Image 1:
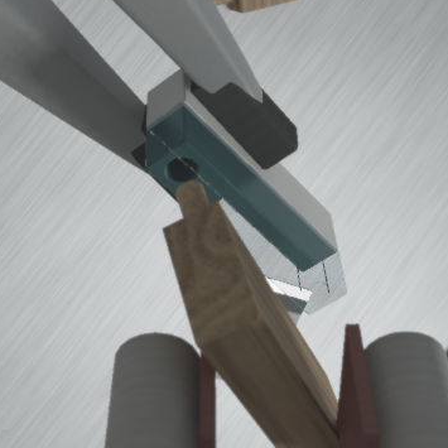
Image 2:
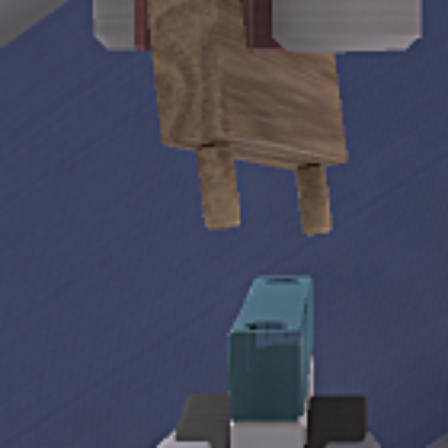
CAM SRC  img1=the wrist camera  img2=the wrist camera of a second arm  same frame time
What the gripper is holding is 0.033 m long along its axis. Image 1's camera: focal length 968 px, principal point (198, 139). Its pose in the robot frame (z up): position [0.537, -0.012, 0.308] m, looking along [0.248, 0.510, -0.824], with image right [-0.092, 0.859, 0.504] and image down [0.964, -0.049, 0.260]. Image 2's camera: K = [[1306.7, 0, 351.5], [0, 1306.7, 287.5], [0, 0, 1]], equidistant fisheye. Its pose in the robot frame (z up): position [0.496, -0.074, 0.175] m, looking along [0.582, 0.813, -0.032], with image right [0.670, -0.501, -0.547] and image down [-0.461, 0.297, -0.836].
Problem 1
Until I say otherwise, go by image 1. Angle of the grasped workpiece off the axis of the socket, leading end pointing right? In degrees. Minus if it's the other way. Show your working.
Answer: Leading end at (235, 260)
30 mm back along its center line: (287, 405)
If it were straight, that would be at (247, 404)
The difference has a component of 39.9 px right
At about 6.88 px/mm, that's 39.9 / 6.88 = 5.8 mm
Its rear end leans asin(5.8 / 30) = 11° that way, so its leading end points left
=> -11
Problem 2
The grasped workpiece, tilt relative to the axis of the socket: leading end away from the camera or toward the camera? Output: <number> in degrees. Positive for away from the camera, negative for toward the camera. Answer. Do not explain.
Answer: -4
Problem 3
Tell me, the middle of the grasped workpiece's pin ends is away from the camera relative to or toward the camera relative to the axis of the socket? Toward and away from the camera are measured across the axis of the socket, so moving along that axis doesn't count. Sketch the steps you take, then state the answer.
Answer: Image 1: leading end at (235, 260), socket at (251, 235)
Image 2: leading end at (275, 230), socket at (275, 301)
Let g be the gap along the axis, d the offset away from image 1's camera, and s the offset to the right in image 1
s ≈ -3.3 mm
In image 1 it looks 4.0 mm out along the axis: 0.67 g + 0.74 d + 0.01 s = 4.0
In image 2 it looks 9.7 mm out along the axis: 0.99 g + 0.13 d + 0.1 s = 9.7
Solving: g = 10.7 mm, d = -4.2 mm
=> Toward
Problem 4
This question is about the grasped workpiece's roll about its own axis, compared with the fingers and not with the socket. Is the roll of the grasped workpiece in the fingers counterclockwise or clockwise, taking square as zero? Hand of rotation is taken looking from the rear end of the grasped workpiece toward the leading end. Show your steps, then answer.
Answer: Across its leading end, its midline runs from (223, 266) to (246, 255)
Square in the fingers, that would run from (222, 263) to (247, 258)
So it's rolled about 23° counterclockwise
=> Counterclockwise
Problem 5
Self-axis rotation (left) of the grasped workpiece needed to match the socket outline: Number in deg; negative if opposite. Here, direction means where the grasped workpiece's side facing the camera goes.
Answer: +15
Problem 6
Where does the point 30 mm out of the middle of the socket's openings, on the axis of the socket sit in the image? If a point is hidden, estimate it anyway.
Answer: (265, 363)
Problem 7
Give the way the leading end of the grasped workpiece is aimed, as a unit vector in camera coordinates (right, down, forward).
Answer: [-0.23, -0.61, 0.76]
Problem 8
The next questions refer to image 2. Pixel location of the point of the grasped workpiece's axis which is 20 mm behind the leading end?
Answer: (258, 89)
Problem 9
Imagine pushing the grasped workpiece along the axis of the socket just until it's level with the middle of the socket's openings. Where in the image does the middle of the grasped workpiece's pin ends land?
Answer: (276, 307)
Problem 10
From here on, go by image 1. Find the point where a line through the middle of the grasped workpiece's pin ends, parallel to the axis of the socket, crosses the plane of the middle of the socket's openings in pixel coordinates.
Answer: (231, 219)
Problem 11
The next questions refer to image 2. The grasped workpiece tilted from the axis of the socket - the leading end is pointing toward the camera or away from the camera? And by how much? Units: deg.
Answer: Toward, 10 degrees
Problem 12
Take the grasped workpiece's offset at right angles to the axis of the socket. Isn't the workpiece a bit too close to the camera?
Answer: Yes
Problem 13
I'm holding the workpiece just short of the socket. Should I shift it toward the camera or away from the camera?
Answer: I should shift it away from the camera.
